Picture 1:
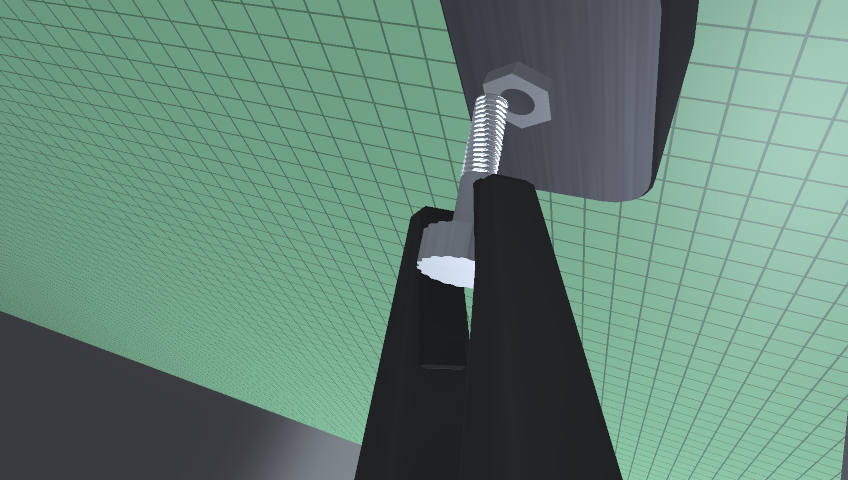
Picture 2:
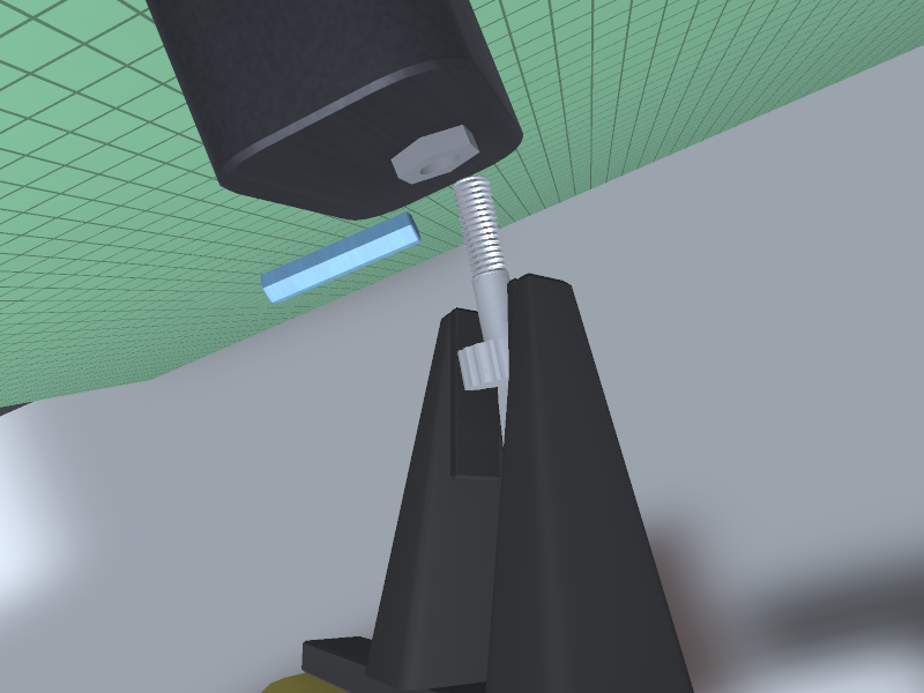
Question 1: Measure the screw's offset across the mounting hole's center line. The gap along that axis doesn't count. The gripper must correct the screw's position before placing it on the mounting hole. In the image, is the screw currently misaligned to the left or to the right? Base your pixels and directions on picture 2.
To the right
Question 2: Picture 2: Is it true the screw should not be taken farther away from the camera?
Yes
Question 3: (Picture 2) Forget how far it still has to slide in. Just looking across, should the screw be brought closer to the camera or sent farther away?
closer
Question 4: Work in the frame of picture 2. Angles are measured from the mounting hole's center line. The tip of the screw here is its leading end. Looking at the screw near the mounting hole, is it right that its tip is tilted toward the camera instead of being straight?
No
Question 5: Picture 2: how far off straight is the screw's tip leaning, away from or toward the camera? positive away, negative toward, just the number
+8°
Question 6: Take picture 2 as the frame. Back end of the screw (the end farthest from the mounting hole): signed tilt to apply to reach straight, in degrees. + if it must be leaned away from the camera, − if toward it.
8°
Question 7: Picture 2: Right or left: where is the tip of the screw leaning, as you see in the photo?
right
